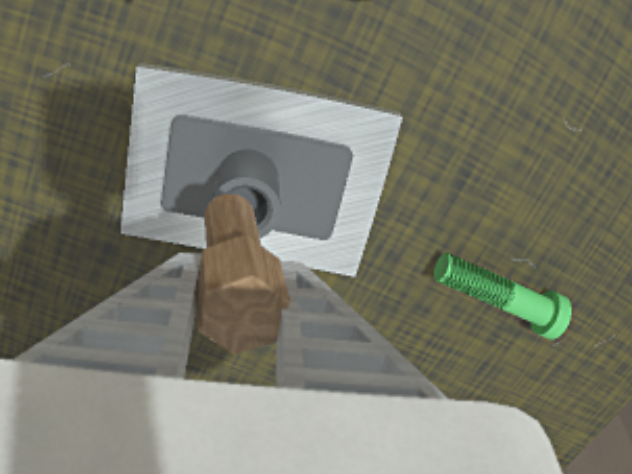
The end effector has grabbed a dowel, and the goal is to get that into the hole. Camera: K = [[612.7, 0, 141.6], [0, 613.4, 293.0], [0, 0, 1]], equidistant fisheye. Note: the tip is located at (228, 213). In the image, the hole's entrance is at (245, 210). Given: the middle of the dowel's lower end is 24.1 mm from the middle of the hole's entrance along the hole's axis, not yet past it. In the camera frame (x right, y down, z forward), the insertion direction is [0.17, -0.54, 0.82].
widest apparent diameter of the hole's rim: 44 px
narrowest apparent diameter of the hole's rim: 40 px
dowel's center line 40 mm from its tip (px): (241, 301)
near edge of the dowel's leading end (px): (230, 197)
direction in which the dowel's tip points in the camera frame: [0.06, -0.56, 0.83]
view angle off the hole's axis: 25°
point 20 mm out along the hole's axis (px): (243, 241)
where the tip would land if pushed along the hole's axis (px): (232, 178)

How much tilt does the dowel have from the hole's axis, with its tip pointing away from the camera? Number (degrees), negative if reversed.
0

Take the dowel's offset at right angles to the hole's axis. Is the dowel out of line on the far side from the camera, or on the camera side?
On the camera side, 9.8 mm.

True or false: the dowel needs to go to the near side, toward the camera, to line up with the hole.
False
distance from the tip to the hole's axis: 10.8 mm
